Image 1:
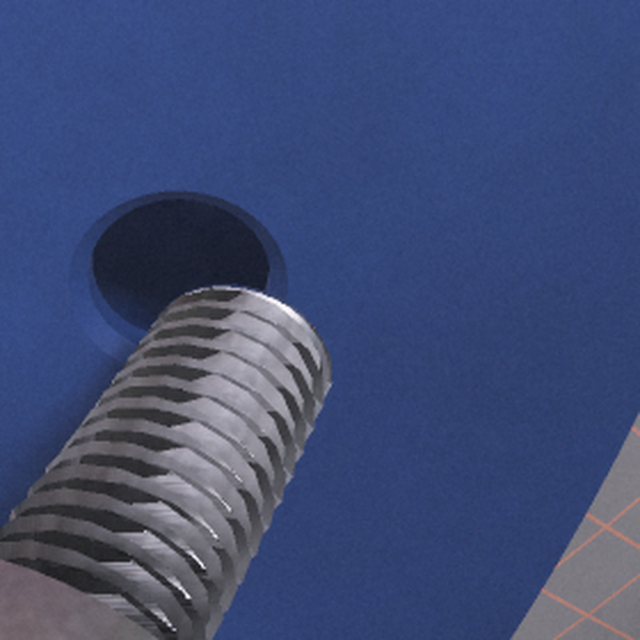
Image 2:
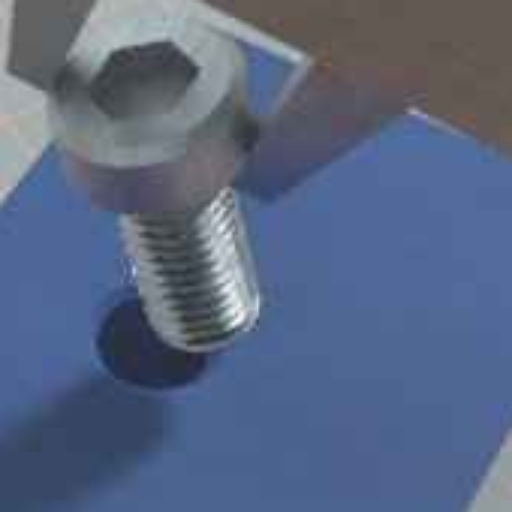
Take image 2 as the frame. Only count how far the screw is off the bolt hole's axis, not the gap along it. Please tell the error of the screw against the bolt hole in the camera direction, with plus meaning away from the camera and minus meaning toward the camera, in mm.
-1.4 mm
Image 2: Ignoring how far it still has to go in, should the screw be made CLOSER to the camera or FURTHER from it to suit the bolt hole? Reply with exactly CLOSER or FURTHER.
FURTHER
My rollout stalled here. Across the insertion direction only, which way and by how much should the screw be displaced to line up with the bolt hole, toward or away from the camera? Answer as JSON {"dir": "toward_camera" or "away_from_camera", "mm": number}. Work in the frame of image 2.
{"dir": "away_from_camera", "mm": 1.4}
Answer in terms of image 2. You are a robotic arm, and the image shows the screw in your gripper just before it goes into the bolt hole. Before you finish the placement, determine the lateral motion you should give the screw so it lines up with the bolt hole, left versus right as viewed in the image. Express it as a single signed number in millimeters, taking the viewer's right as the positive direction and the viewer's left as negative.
-7.5 mm
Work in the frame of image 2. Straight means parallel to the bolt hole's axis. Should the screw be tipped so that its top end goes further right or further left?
right
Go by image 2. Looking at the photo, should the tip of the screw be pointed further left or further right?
It should be pointed further left.
